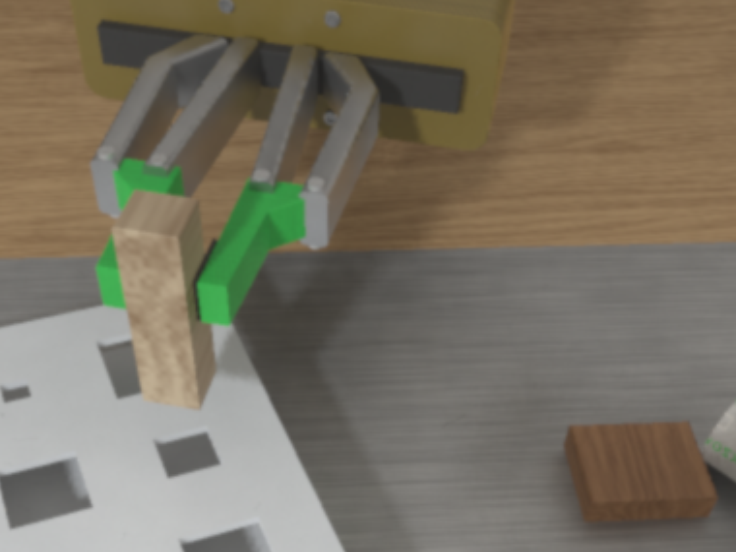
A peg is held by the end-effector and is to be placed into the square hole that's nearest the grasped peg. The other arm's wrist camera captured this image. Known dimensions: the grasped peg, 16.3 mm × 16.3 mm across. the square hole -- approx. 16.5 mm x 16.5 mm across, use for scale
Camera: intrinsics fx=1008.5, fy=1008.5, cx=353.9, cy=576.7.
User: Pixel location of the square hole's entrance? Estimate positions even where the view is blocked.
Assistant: x=187, y=451

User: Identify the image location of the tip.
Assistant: x=180, y=386

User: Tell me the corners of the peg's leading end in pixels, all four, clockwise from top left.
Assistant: x=162, y=364, x=214, y=372, x=199, y=410, x=145, y=400

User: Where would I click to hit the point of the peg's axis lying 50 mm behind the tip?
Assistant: x=158, y=233

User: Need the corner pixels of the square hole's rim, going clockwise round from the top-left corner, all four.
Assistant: x=152, y=439, x=206, y=425, x=222, y=464, x=167, y=478

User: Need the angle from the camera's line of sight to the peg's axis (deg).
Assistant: 47.1°

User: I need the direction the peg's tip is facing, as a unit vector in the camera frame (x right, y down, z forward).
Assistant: [-0.03, 0.59, 0.81]

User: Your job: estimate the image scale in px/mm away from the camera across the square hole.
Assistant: 2.5

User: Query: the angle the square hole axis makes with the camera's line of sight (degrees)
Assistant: 43.6°

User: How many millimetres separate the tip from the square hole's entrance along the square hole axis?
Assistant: 20 mm

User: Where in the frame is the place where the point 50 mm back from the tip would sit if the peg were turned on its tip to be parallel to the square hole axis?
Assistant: x=158, y=233

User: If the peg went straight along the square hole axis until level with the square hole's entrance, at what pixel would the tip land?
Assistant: x=187, y=436

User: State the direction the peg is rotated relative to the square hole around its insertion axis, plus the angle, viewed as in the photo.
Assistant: clockwise, 33.5°

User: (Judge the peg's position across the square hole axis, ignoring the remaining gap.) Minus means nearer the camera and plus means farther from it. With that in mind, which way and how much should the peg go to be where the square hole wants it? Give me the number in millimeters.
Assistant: -6 mm

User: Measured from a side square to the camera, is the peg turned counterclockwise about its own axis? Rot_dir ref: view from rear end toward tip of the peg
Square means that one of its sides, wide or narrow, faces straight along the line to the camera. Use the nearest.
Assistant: no

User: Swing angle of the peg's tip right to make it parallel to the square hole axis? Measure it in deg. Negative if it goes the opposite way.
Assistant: 0.0
